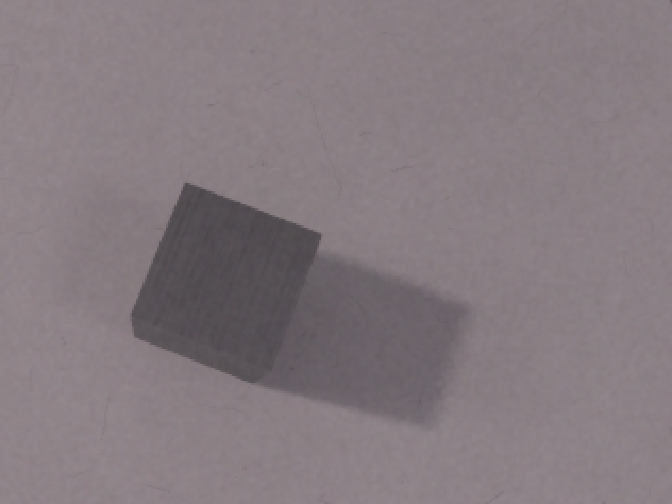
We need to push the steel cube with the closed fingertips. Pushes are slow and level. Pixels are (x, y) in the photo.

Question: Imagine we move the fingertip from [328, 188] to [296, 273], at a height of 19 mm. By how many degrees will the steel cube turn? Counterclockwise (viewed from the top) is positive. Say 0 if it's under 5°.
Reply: -12
